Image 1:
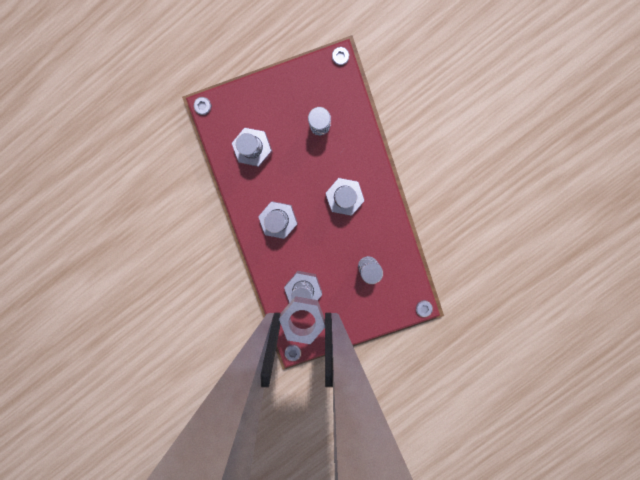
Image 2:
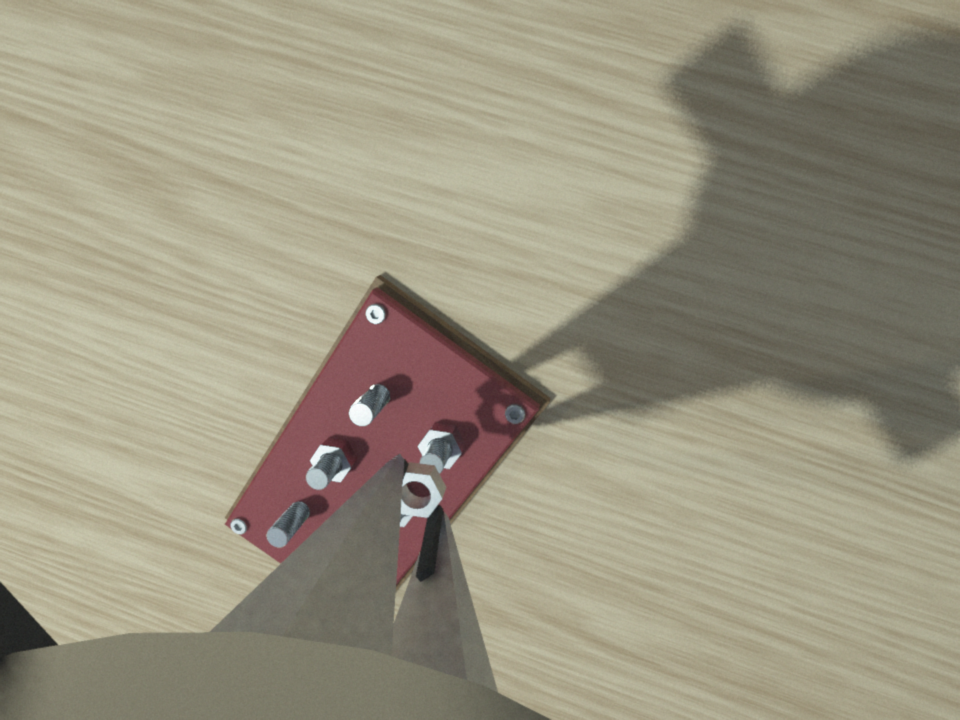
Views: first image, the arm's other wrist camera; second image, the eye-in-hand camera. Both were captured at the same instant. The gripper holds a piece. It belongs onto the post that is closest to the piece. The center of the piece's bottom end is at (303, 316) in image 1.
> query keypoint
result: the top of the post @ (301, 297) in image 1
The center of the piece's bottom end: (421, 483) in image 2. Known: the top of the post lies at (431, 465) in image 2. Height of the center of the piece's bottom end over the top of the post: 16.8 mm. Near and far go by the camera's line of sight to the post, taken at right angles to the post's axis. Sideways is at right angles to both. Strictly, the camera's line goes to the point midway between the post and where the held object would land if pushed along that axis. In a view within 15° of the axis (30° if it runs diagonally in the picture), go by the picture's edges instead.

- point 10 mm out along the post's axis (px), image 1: (300, 304)
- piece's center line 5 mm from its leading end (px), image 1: (302, 321)
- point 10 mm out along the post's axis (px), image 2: (423, 480)
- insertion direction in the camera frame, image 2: [0.17, -0.29, 0.94]
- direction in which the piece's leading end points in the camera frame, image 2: [0.13, -0.27, 0.95]
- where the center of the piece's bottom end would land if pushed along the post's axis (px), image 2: (435, 457)
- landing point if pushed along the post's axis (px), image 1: (305, 304)
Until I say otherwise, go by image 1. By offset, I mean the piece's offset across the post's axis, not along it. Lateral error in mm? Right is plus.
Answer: 1.4 mm
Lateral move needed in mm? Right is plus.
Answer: -1.4 mm
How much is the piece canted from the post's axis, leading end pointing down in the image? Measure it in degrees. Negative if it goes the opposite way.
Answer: -2.7
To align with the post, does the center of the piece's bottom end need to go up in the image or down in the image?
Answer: up
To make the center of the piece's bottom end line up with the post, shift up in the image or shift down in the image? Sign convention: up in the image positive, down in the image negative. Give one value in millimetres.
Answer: 2.6
